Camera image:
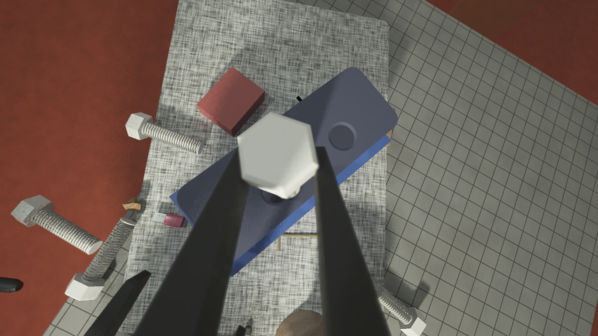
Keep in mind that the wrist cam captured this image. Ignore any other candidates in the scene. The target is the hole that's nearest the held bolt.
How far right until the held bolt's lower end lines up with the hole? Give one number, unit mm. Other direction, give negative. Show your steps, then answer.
Tip at [287, 186], hole at [275, 189]
Gap along the axis ≈ 3.2 mm
Pushed straight in, it lands at [286, 186]
Its miss has a component of 10.9 px right
Scale that way ≈ 1.28 px/mm
Offset = 10.9 / 1.28 = 8.5 mm
Answer: -8.5
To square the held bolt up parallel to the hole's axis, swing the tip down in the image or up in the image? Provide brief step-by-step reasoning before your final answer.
Tip at [287, 186]
50 mm back along its center line: [283, 172]
If it were straight, that would be at [296, 178]
The difference has a component of 5.2 px up in the image
At about 1.7 px/mm, that's 5.2 / 1.7 = 3.1 mm
Its back end leans asin(3.1 / 50) = 4° that way, so its tip points down in the image
Answer: up
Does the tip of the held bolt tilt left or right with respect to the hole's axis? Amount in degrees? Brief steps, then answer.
Tip at [287, 186]
50 mm back along its center line: [283, 172]
If it were straight, that would be at [296, 178]
The difference has a component of 12.8 px left
At about 1.71 px/mm, that's 12.8 / 1.71 = 7.5 mm
Its back end leans asin(7.5 / 50) = 9° that way, so its tip points right
Answer: right, 9°
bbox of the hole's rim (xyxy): [262, 175, 289, 203]
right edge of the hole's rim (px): [289, 189]
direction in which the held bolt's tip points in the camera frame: [0.00, 0.23, 0.97]
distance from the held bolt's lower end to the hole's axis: 8.8 mm
